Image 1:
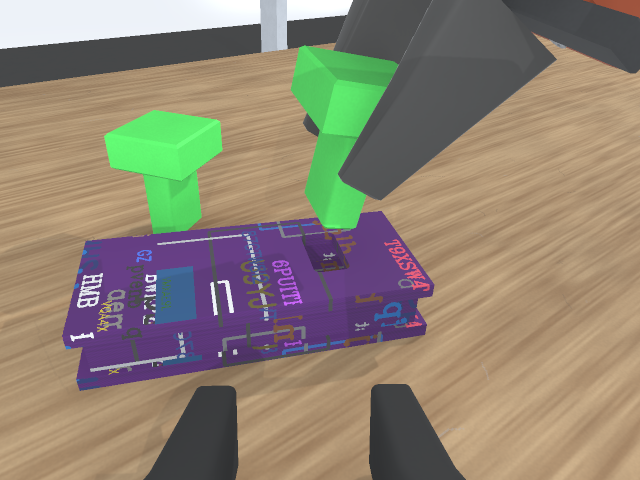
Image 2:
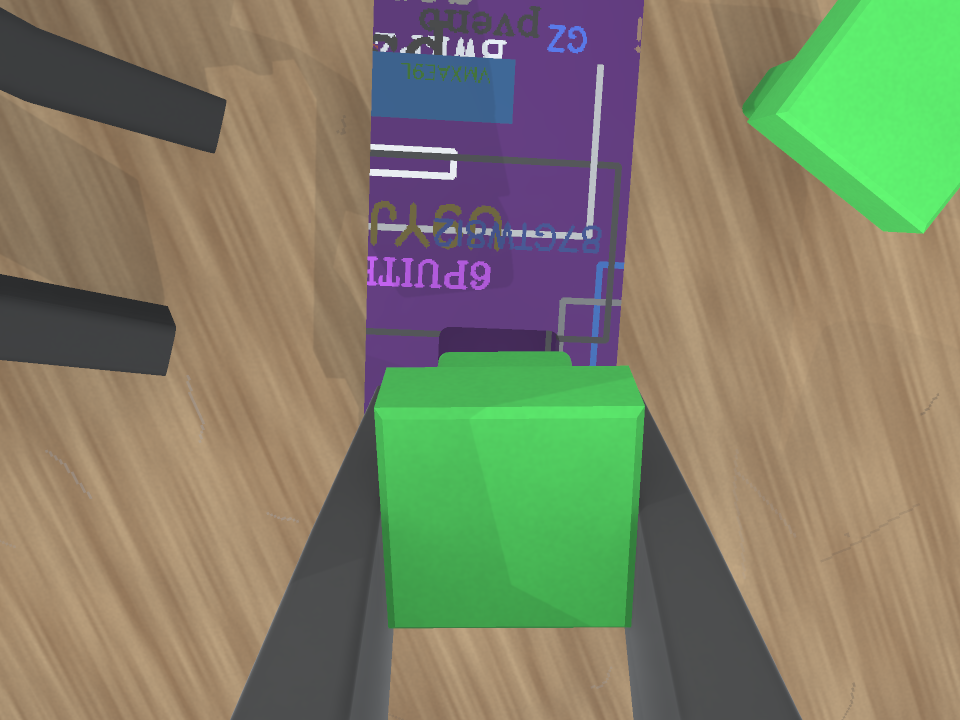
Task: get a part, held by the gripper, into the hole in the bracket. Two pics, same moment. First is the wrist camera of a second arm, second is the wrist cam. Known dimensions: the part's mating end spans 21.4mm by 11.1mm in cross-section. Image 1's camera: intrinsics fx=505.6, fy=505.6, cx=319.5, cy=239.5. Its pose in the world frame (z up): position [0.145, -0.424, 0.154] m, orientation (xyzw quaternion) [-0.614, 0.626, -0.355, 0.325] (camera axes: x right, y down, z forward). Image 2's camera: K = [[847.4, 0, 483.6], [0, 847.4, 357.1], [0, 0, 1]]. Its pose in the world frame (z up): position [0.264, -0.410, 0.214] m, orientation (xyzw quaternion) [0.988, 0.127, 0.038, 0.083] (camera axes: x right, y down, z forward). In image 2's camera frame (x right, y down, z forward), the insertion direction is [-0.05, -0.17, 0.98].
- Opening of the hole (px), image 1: [324, 251]
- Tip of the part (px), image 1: [328, 211]
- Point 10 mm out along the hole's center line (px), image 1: [325, 224]
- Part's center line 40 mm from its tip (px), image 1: [364, 85]
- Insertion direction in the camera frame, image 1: [-0.03, 0.84, 0.54]
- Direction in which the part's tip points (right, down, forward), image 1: [-0.23, 0.82, 0.53]
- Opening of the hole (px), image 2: [498, 360]
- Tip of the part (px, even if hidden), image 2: [504, 380]
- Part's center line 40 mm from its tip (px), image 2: [508, 508]
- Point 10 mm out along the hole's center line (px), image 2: [502, 370]
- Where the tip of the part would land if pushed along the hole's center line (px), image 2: [498, 364]
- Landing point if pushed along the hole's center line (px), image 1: [326, 250]

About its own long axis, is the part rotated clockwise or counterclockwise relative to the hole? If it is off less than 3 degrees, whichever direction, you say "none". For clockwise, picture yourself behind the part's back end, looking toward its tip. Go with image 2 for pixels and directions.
Counterclockwise

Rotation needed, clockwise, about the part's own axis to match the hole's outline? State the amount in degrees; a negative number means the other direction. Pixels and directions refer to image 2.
4

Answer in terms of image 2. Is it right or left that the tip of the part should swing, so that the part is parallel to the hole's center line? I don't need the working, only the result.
Left

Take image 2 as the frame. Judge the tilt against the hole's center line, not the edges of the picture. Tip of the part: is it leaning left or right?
Right.

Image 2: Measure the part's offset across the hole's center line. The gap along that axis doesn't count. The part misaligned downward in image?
Yes

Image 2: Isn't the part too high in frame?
No

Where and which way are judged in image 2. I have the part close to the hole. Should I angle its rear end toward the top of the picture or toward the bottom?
Top

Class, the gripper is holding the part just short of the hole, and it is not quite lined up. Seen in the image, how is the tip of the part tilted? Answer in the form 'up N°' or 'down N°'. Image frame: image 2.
up 11°

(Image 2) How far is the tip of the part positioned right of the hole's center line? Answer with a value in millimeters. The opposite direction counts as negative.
0.0

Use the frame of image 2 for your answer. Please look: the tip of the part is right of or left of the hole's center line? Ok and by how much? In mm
0.0 mm
